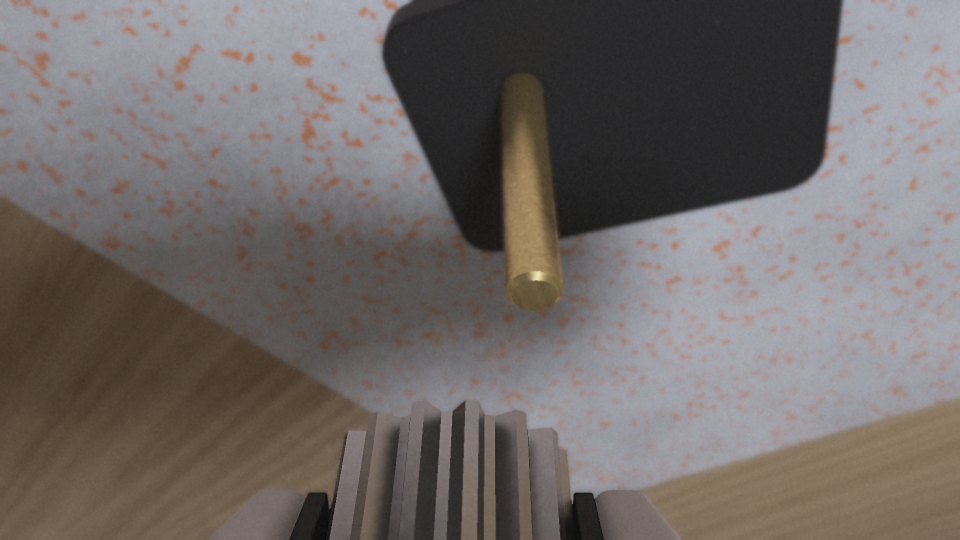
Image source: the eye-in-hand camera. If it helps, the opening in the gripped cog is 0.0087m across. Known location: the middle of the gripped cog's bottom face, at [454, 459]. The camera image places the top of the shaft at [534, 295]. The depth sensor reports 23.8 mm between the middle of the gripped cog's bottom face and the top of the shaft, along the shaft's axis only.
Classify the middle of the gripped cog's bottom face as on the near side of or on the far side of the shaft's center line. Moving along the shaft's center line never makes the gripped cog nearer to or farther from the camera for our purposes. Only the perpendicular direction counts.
far side
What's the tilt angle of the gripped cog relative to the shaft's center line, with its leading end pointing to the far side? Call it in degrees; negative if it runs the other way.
0
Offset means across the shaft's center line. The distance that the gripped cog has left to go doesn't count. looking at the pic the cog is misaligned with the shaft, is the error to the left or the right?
to the left
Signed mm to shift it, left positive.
-10.9 mm
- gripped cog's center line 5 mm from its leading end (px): [452, 499]
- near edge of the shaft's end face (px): [535, 280]
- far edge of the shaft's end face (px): [533, 310]
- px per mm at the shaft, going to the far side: 4.5
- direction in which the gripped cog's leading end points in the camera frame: [0.00, -0.73, 0.68]
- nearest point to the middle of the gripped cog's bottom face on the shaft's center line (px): [544, 446]
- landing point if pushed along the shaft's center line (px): [460, 310]
